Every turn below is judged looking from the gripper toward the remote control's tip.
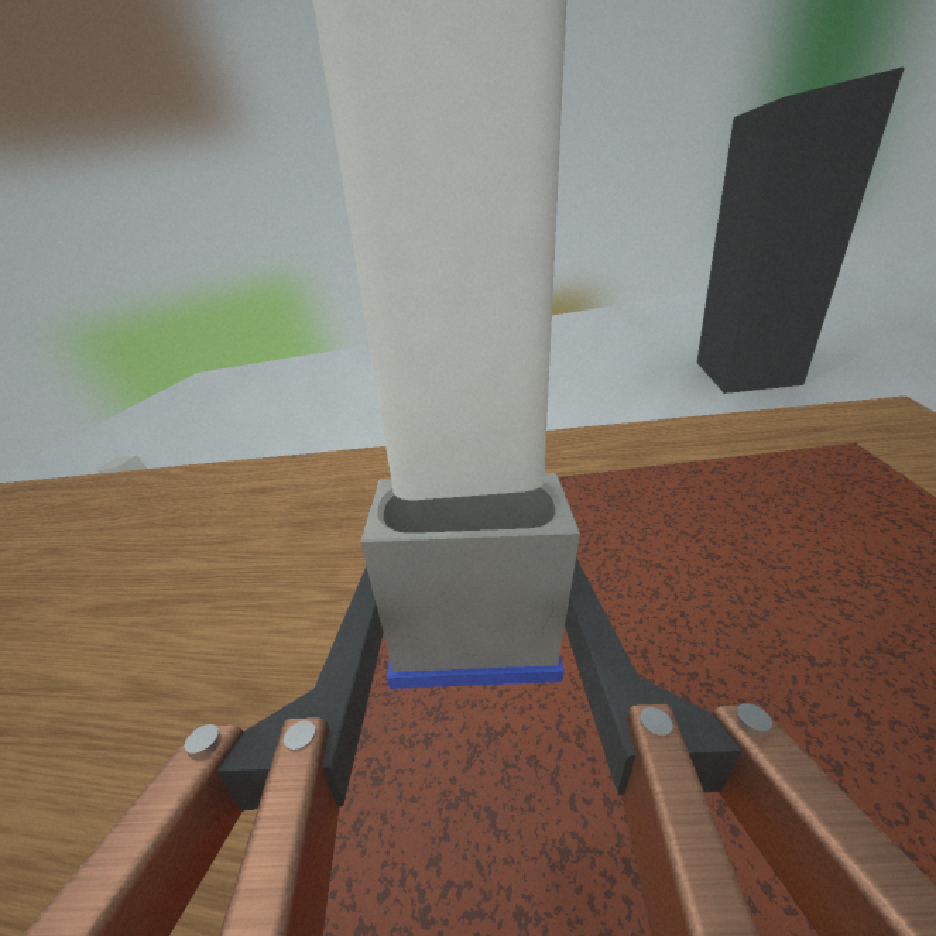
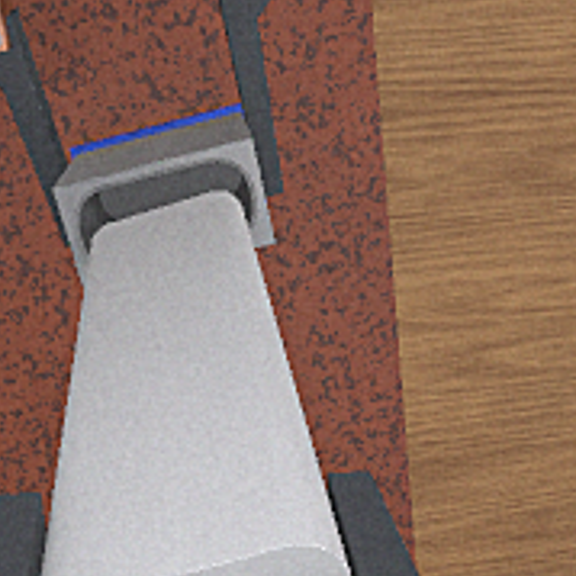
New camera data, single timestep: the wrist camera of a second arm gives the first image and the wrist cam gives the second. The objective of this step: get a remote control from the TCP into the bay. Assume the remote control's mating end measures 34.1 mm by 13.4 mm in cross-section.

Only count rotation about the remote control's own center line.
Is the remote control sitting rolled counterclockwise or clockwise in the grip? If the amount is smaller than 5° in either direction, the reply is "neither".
counterclockwise
